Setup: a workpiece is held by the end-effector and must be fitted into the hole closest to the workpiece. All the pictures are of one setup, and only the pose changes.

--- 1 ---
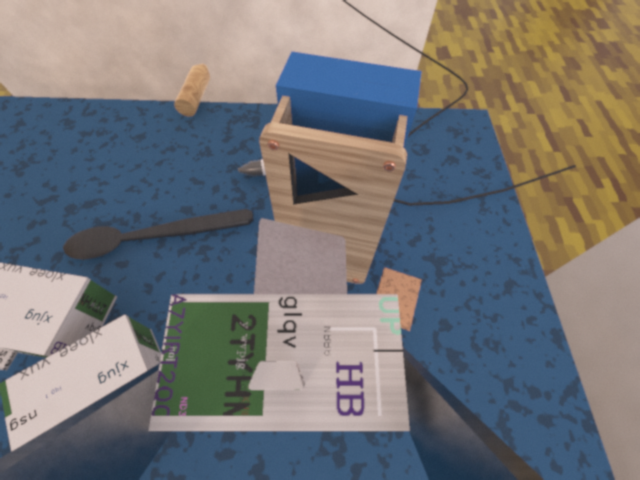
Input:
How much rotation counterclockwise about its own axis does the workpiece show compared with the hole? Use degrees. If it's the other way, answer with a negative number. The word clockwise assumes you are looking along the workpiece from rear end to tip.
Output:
0

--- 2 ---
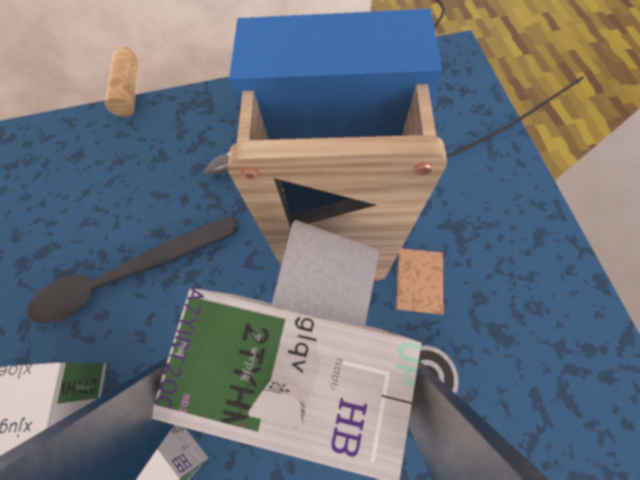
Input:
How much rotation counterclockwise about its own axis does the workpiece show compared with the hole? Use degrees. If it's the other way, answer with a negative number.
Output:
-3

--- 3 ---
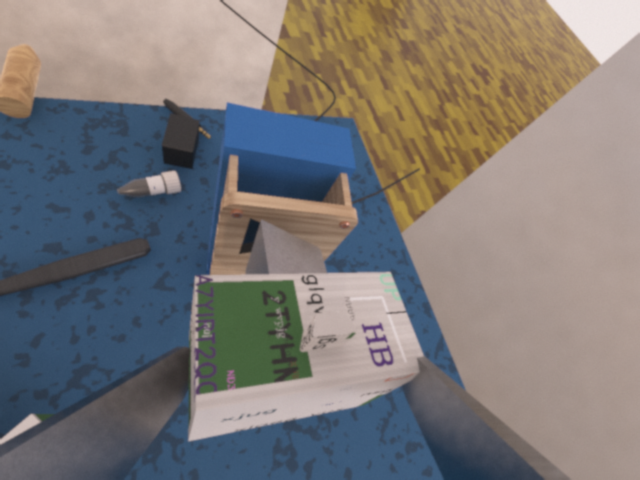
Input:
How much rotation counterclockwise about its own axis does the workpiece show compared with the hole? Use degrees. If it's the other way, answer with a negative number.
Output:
-1
